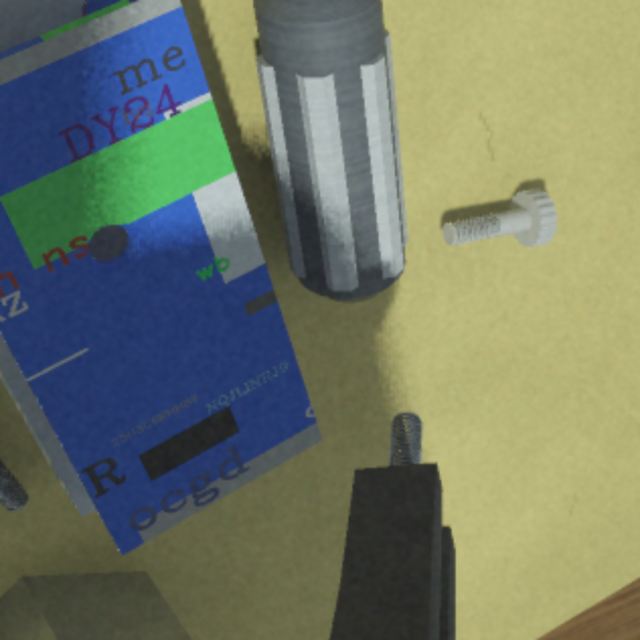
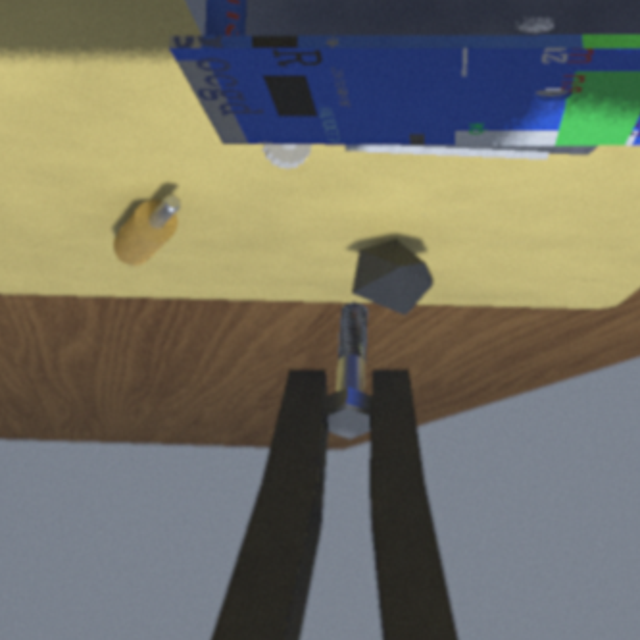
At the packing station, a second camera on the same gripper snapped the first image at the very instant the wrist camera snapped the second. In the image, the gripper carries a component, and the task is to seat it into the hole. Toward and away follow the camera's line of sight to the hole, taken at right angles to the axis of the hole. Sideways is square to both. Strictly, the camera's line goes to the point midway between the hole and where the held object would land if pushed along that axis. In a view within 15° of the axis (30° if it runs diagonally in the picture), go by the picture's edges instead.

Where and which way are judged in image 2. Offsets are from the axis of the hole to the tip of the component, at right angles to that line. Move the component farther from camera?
No
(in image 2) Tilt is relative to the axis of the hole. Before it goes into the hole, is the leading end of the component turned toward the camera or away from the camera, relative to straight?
away
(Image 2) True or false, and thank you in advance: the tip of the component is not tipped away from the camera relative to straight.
False
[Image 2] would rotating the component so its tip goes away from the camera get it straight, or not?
no
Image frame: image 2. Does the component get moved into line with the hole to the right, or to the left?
right
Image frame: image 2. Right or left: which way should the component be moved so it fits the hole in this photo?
right
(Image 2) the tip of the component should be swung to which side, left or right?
right
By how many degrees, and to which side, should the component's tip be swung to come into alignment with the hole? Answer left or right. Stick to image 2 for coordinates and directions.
2 degrees, right
